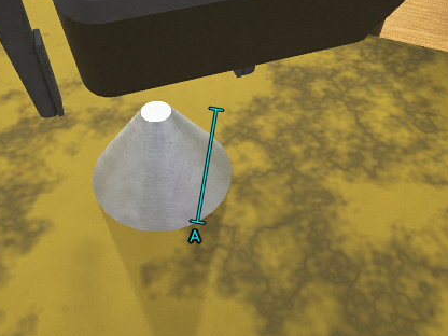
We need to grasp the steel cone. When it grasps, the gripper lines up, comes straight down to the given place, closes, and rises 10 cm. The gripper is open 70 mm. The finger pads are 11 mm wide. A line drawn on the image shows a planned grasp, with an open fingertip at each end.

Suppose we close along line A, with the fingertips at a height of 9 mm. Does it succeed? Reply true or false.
false
